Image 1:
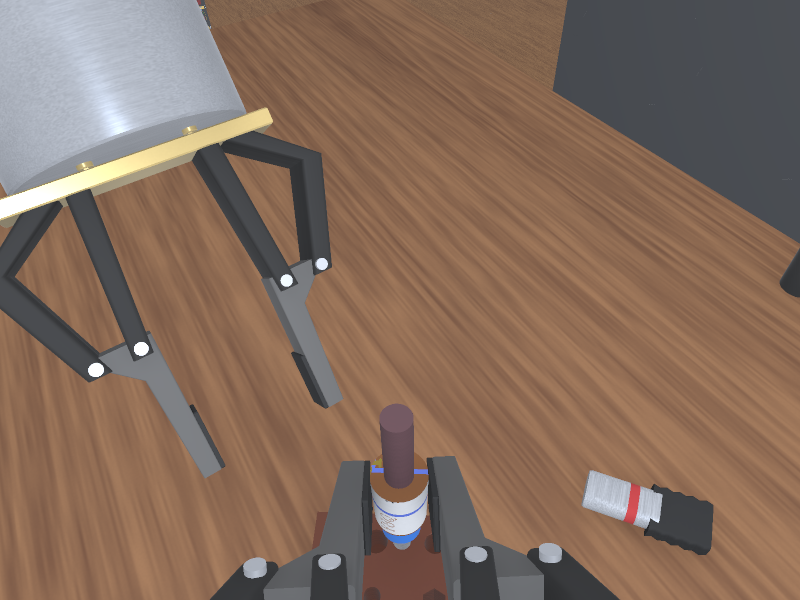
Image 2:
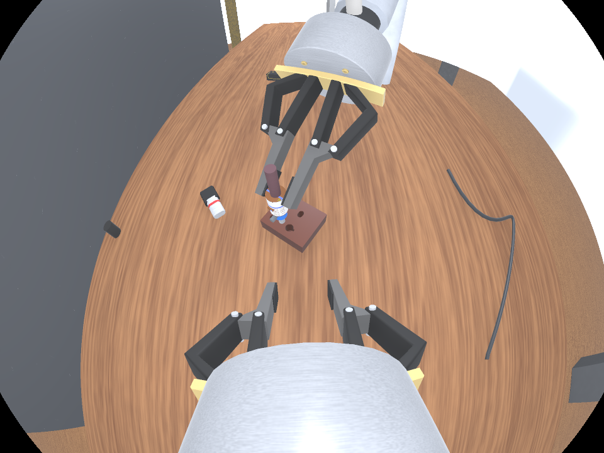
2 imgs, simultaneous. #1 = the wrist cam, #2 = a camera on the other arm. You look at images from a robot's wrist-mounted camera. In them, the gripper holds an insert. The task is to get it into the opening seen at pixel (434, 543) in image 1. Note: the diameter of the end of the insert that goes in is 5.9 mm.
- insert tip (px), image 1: x=402, y=541
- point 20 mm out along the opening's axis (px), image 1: x=435, y=518
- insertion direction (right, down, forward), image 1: [0.03, 0.68, 0.73]
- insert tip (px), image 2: x=282, y=221
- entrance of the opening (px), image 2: x=273, y=217
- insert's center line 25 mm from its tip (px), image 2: x=278, y=206
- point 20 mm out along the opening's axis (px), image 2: x=270, y=206
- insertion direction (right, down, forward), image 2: [0.01, 0.47, 0.88]
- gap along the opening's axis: 3 mm
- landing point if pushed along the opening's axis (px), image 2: x=282, y=222
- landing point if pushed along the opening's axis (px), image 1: x=402, y=544
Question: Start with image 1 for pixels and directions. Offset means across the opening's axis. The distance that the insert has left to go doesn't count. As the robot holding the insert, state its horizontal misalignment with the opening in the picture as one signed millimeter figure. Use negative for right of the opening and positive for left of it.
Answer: +11 mm
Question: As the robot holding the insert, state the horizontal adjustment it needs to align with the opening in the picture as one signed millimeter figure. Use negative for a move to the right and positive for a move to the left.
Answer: -11 mm
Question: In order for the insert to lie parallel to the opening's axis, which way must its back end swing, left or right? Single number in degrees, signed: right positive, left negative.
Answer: -1
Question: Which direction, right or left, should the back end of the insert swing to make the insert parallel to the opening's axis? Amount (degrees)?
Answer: 1° left
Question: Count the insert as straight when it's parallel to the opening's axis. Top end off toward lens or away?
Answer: away
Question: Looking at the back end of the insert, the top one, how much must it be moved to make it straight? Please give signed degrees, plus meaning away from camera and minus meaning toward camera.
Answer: -2°
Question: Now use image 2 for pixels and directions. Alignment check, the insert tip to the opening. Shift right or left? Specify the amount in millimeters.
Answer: 8 mm left
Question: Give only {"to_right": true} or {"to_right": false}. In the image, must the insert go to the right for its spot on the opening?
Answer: {"to_right": false}
